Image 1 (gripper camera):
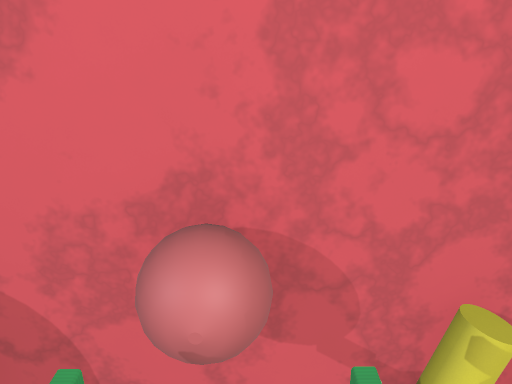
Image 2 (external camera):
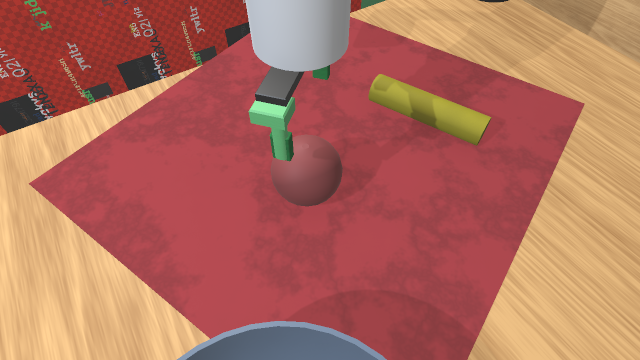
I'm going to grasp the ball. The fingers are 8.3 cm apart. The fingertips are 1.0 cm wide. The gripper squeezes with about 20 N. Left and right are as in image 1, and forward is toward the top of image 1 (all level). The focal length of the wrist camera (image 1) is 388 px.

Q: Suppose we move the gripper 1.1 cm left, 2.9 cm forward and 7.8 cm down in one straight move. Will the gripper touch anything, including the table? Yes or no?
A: No

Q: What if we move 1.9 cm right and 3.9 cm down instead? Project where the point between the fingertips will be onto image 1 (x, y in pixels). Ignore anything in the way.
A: (273, 306)
